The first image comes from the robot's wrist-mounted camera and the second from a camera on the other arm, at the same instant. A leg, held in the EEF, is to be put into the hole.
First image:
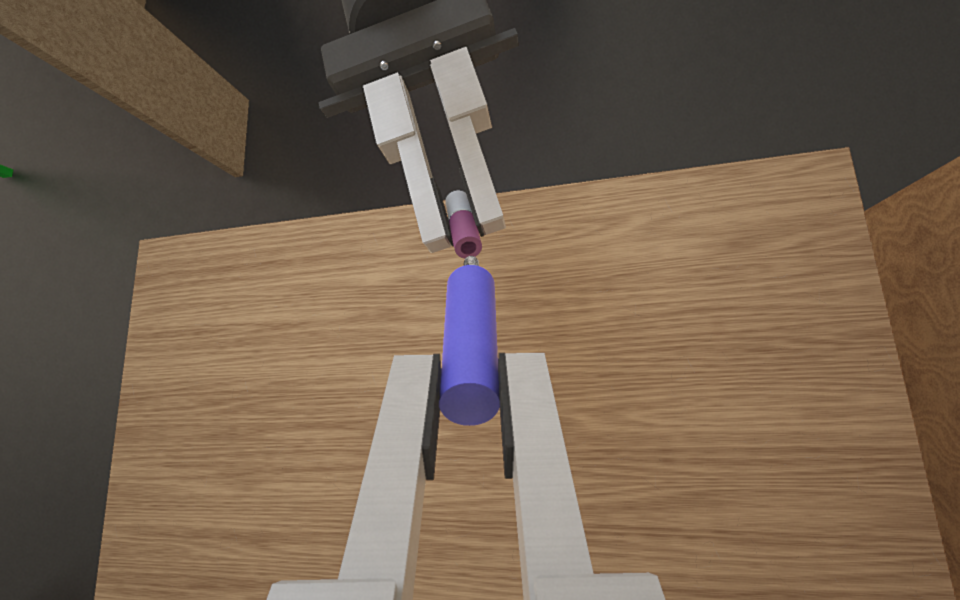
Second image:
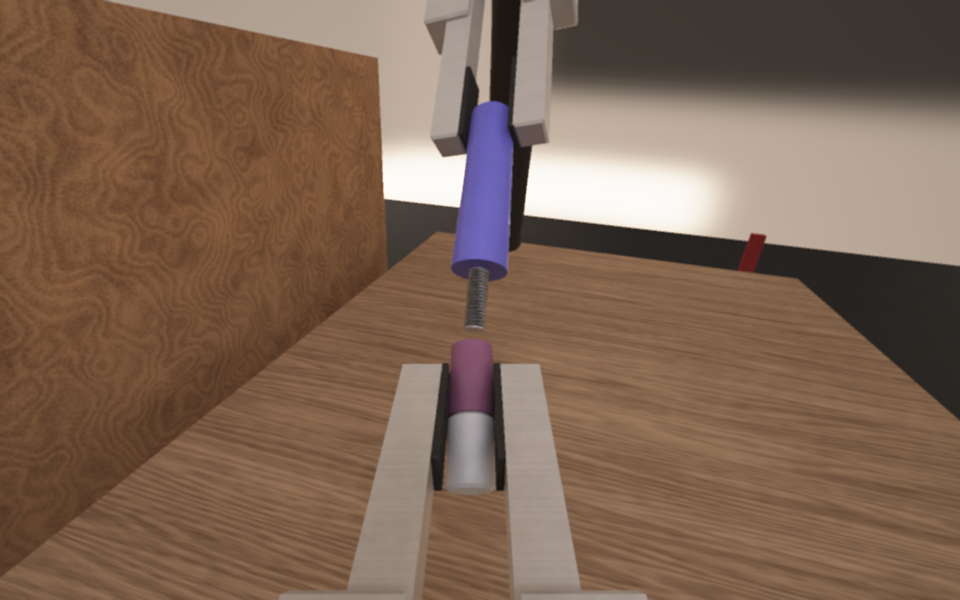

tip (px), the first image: (471, 262)
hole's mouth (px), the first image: (468, 247)
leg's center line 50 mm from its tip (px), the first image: (470, 319)
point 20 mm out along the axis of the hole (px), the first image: (474, 273)
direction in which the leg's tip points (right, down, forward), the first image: [-0.01, -0.54, 0.84]
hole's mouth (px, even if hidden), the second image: (471, 348)
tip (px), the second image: (474, 329)
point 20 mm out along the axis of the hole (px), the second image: (472, 300)
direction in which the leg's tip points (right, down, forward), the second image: [-0.08, 0.94, -0.32]
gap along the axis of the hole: 8.9 mm
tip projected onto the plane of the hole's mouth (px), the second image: (473, 351)
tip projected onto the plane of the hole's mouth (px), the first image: (468, 251)
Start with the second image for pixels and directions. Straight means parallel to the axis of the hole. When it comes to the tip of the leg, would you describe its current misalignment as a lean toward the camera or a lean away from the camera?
Away
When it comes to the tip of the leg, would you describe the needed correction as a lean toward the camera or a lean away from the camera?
Toward
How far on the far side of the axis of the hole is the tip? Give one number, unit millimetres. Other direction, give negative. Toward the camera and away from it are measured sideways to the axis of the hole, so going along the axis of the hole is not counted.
2.5
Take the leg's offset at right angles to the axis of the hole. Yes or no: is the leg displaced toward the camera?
No
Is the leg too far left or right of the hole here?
right
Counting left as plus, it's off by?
-0.7 mm
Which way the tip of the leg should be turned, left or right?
It should be turned to the right.
